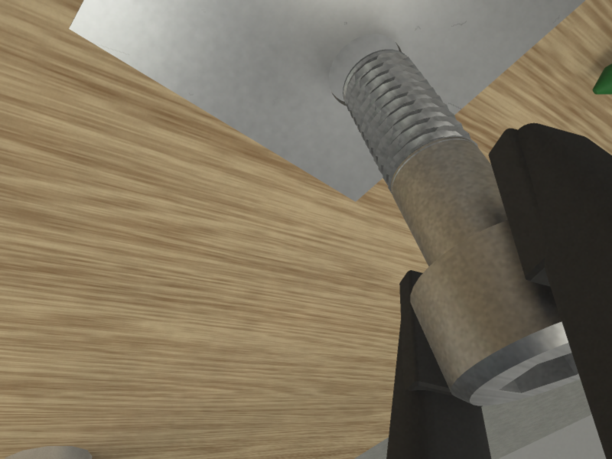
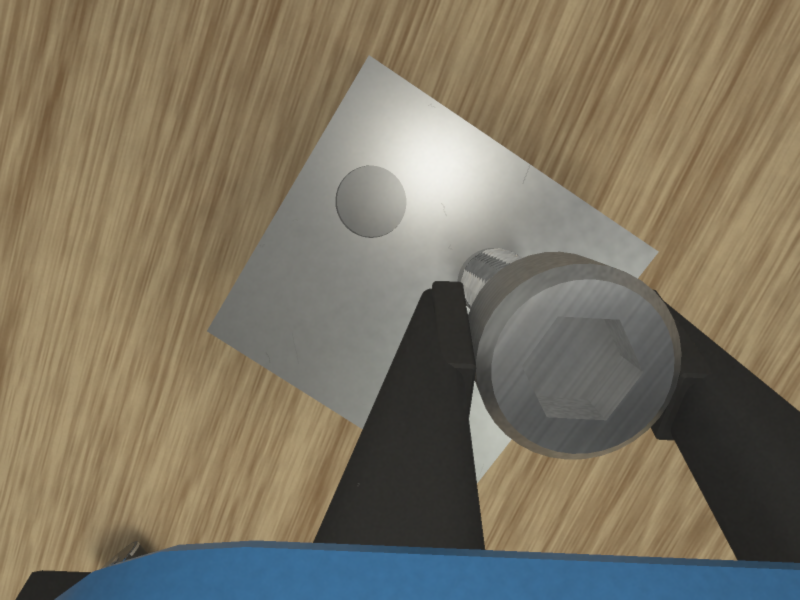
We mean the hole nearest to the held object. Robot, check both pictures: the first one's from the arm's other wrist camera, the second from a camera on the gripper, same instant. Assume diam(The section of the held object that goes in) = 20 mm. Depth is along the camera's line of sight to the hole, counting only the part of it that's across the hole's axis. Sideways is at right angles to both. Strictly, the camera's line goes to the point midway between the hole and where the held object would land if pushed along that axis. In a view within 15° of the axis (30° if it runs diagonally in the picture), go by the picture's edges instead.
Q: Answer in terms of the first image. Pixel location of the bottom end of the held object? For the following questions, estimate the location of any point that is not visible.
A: [377, 83]

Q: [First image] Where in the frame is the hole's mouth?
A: [366, 73]

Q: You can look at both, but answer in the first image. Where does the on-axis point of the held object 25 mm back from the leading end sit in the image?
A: [416, 144]

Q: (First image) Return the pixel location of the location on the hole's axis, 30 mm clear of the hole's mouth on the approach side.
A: [409, 137]

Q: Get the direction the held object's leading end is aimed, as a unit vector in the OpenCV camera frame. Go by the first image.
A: [-0.23, -0.75, 0.62]

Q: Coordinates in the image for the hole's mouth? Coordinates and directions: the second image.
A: [492, 282]

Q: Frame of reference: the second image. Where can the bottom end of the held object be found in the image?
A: [494, 282]

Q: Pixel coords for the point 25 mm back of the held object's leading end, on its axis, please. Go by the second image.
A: [512, 299]

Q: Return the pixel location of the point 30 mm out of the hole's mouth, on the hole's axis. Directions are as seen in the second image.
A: [505, 307]

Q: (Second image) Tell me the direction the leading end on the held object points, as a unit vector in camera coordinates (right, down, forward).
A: [0.01, -0.18, 0.98]

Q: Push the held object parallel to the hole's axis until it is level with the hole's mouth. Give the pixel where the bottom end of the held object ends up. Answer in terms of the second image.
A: [492, 278]

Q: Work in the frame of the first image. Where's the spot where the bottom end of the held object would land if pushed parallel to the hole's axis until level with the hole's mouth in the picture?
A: [370, 73]

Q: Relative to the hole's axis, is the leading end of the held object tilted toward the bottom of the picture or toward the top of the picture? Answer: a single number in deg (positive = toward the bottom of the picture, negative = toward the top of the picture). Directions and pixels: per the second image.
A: 2

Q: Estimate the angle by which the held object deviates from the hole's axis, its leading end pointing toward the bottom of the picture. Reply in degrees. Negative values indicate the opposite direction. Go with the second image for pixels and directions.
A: 2

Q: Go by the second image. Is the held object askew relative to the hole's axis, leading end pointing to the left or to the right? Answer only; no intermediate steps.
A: Left

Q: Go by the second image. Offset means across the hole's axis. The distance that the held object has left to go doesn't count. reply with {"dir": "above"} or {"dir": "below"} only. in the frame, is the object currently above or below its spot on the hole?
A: {"dir": "above"}

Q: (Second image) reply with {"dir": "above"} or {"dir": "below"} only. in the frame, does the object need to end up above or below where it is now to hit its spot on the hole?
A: {"dir": "below"}

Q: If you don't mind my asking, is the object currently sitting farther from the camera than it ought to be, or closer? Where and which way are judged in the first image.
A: farther

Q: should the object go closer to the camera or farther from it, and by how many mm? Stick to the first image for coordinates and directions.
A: closer to the camera, 1 mm
